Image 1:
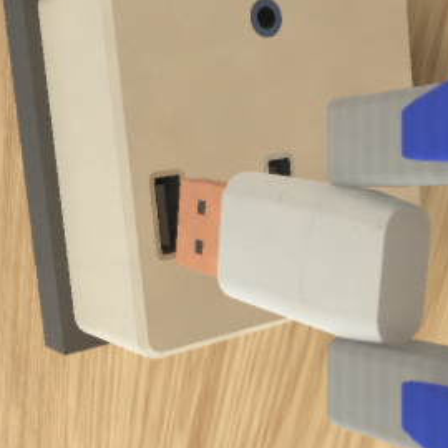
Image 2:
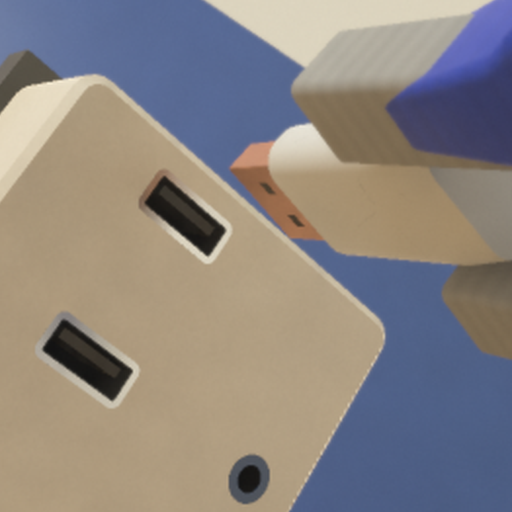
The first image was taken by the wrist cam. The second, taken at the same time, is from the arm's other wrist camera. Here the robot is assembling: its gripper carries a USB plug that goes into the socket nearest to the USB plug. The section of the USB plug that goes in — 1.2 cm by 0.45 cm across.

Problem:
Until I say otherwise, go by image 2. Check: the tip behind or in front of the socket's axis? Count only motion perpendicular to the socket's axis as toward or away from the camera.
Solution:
behind
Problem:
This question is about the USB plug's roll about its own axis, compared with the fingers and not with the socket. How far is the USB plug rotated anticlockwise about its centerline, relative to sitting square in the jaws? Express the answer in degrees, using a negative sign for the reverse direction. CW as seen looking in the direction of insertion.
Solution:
0.1
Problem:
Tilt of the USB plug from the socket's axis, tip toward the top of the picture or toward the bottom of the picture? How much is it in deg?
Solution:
1.9° down
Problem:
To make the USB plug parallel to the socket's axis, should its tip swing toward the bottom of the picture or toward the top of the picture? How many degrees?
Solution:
1.9° up
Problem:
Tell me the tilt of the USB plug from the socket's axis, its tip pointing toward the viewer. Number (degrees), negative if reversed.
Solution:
-4.1
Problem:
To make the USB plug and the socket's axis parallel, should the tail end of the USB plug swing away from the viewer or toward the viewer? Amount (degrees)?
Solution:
4.1° away
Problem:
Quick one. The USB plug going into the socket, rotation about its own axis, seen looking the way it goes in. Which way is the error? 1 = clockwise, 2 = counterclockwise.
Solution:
1
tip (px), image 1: (190, 220)
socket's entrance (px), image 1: (170, 214)
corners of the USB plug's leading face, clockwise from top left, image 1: (179, 177), (206, 178), (201, 262), (174, 264)
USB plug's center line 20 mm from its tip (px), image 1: (282, 244)
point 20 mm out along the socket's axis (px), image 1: (245, 223)
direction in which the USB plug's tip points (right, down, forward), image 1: [-0.55, -0.12, 0.83]
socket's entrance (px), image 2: (186, 216)
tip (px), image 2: (270, 191)
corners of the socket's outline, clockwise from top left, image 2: (163, 174), (227, 229), (208, 258), (143, 203)
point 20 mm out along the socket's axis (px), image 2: (266, 226)
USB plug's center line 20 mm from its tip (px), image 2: (361, 190)
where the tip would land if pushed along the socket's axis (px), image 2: (212, 187)
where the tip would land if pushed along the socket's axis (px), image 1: (139, 214)
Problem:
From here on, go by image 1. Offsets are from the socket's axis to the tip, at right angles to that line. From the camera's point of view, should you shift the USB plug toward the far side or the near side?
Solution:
The far side
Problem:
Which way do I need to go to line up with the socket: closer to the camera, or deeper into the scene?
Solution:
Deeper into the scene.
